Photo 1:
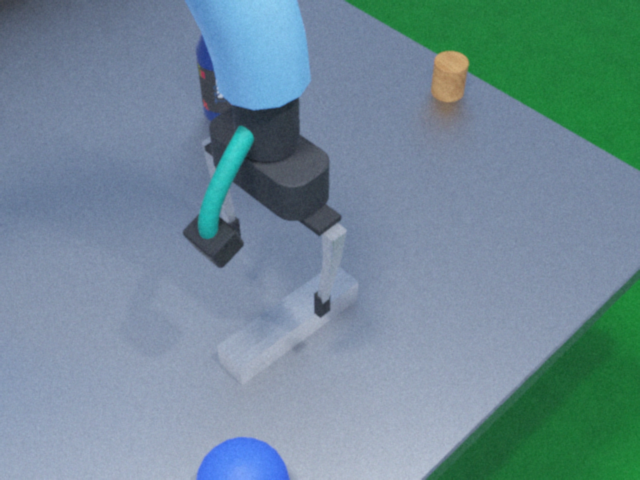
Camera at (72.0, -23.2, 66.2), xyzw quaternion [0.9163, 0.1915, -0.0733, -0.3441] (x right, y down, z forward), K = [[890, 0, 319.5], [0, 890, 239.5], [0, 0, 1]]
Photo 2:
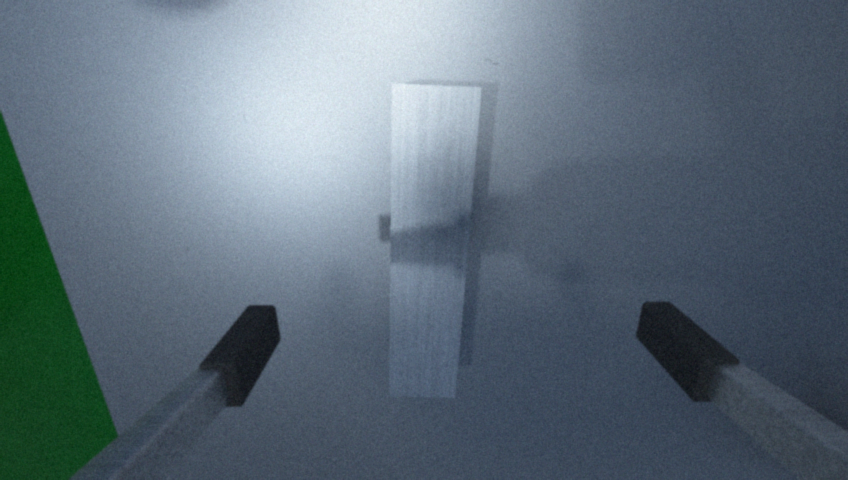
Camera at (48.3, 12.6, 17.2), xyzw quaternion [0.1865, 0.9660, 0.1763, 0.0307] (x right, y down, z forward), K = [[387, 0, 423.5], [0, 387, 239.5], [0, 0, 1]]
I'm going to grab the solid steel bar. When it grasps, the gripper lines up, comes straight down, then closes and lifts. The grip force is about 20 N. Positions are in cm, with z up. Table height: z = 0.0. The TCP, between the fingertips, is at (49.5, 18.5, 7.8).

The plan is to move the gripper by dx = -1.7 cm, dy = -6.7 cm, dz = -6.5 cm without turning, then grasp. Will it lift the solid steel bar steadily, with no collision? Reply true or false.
false

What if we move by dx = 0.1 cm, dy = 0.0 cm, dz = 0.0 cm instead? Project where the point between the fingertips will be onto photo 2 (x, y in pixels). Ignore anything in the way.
(454, 322)

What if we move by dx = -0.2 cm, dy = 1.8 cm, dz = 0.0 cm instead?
(485, 366)
